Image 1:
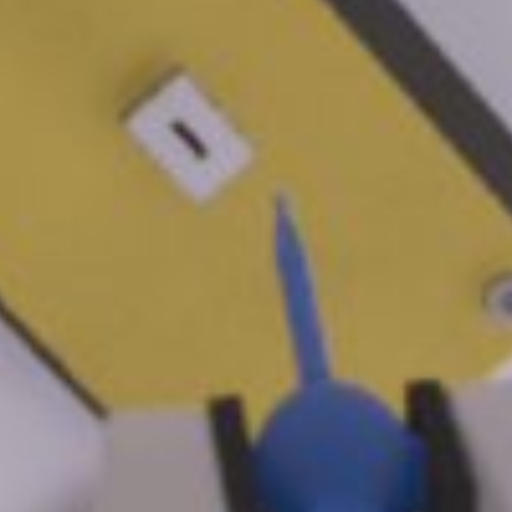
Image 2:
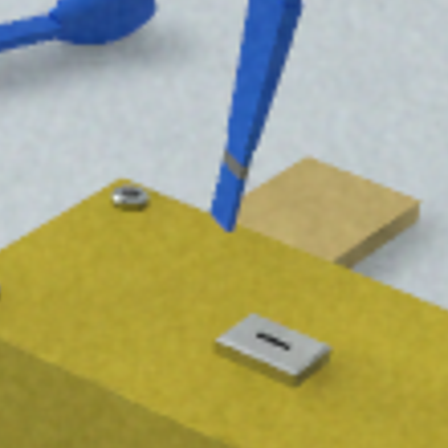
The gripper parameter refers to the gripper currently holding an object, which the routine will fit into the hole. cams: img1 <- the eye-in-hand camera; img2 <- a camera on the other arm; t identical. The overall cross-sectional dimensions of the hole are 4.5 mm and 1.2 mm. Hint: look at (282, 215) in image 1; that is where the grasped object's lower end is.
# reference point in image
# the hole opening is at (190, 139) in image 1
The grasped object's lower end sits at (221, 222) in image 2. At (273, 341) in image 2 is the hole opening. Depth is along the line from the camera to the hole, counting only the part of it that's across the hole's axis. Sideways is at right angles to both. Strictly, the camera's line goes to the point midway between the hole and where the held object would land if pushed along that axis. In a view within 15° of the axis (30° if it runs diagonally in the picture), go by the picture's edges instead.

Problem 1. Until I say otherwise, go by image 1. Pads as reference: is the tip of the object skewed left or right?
Right
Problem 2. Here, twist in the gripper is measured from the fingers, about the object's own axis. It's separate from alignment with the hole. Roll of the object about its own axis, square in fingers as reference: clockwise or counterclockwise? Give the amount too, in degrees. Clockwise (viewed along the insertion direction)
Unclear from this view: somewhere between 5.0° clockwise and 23.0° counterclockwise. I'd look again from closer, or from another side.
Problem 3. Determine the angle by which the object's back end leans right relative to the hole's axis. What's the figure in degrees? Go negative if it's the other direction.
-4.7
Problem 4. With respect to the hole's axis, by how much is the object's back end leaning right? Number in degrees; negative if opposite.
-4.7
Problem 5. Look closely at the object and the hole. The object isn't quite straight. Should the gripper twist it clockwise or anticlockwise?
anticlockwise
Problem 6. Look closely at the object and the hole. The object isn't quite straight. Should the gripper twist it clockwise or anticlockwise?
anticlockwise
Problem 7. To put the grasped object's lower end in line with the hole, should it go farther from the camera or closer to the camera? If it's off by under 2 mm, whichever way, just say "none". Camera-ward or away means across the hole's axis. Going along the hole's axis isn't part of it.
Closer
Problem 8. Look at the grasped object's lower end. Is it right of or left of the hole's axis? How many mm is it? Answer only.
Right, 3.9 mm
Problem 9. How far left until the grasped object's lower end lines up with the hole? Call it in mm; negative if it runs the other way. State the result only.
+3.9
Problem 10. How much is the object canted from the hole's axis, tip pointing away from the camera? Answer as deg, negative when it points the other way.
+5.1
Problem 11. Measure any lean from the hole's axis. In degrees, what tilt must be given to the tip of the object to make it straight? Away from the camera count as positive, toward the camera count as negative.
-5.1°
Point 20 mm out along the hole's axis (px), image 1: (219, 193)
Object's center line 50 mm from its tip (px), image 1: (313, 370)
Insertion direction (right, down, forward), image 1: [-0.10, -0.34, 0.94]
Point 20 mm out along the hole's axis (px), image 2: (290, 192)
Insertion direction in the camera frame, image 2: [-0.06, 0.89, 0.46]
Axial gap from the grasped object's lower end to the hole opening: 14.2 mm
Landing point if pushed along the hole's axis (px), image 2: (211, 327)
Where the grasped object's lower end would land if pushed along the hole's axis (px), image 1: (258, 176)
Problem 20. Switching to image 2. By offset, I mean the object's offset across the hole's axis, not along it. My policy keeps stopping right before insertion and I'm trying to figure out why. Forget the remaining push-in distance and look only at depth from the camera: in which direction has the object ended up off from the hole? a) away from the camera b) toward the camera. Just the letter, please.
a
